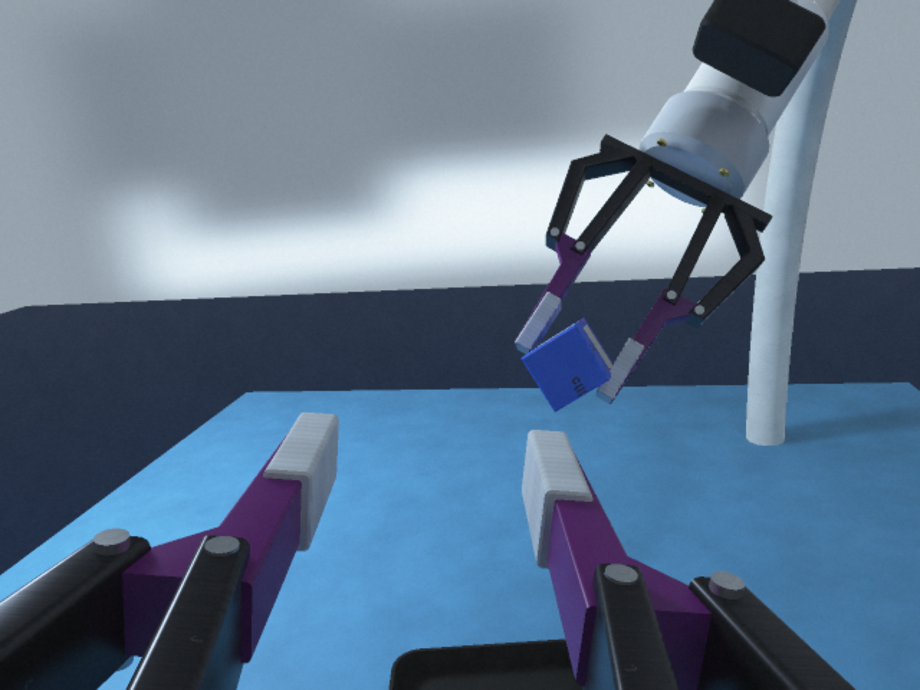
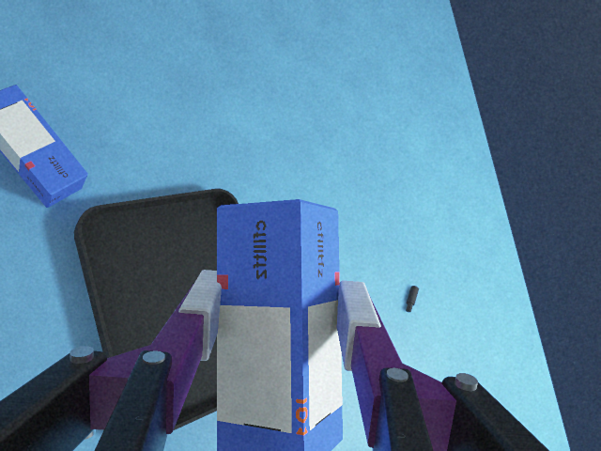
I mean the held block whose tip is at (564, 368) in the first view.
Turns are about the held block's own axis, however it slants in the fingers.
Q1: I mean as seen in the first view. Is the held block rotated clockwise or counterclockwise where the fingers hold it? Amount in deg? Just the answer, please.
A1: clockwise, 28°
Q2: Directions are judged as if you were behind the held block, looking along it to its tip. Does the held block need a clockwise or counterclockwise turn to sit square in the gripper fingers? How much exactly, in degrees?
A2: clockwise, 28°
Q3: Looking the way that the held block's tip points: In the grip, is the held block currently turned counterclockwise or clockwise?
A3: counterclockwise
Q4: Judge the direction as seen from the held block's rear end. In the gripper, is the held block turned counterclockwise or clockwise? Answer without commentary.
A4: counterclockwise
